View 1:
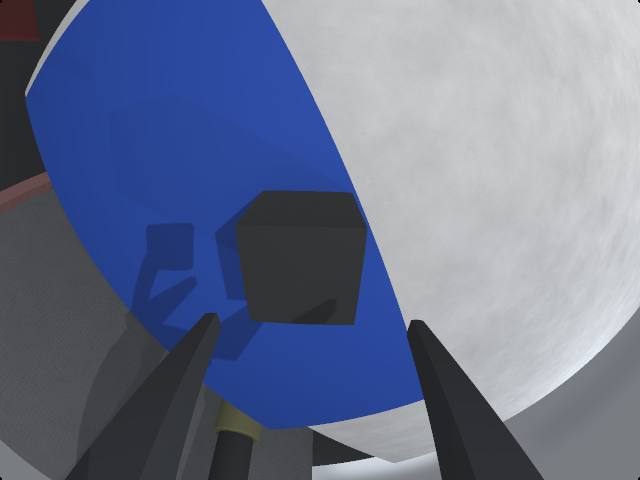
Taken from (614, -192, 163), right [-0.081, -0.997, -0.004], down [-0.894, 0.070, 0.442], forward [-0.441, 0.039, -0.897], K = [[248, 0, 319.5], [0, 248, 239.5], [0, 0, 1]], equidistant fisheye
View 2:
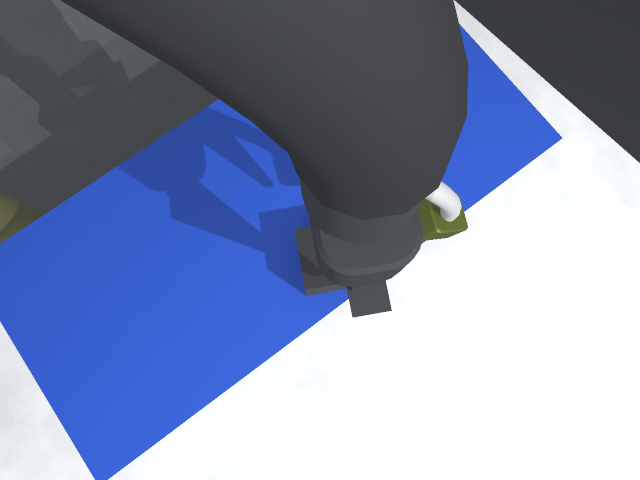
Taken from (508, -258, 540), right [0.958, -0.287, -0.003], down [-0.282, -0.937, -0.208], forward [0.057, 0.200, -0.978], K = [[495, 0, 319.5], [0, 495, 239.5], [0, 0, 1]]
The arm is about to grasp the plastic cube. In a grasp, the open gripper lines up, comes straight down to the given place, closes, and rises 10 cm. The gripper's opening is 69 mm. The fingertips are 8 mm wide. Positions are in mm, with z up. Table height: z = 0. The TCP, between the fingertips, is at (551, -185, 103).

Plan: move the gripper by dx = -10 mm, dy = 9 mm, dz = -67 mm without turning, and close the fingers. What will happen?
It's held firmly, and lifts cleanly.

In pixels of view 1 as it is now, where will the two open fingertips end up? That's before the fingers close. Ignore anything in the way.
(247, 254) and (360, 258)

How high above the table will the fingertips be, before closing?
36 mm
